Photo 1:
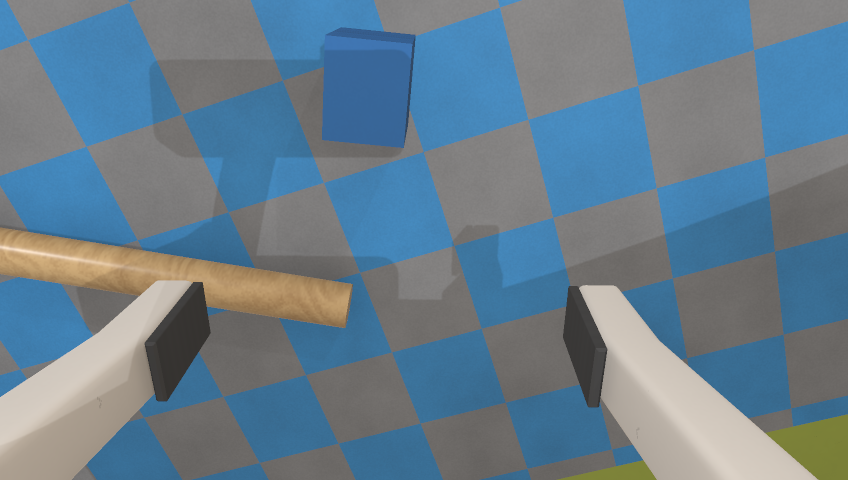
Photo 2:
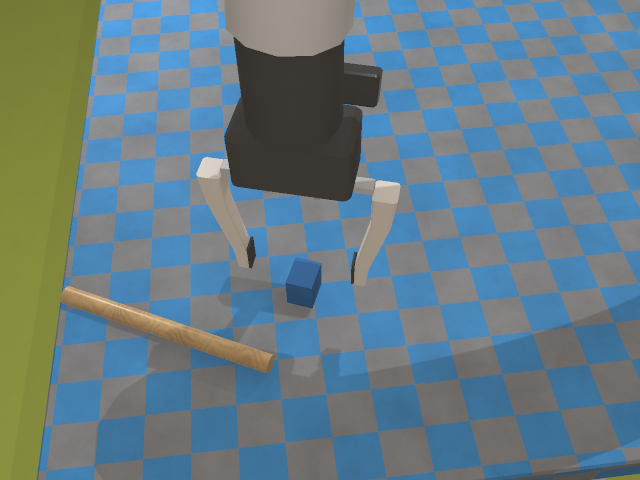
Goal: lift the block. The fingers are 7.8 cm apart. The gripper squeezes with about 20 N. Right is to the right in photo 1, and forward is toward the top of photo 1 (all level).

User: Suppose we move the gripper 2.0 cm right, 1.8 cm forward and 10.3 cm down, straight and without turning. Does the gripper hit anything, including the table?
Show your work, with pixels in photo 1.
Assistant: Path of the gripper's tip: (385, 309) to (459, 124)
Height above the table: 8.7 cm to -1.6 cm
After 9.0 cm, a finger hits the table at (332, 123).
Answer: Yes.

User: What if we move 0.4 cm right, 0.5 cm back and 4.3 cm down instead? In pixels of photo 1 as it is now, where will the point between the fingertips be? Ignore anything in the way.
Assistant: (409, 250)

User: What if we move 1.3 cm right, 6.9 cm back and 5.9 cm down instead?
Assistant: (440, 397)

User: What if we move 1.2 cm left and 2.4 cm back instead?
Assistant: (336, 397)

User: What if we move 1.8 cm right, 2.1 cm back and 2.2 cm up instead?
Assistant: (470, 455)

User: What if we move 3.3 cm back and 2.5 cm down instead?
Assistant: (395, 368)

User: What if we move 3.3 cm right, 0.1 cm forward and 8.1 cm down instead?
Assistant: (501, 189)
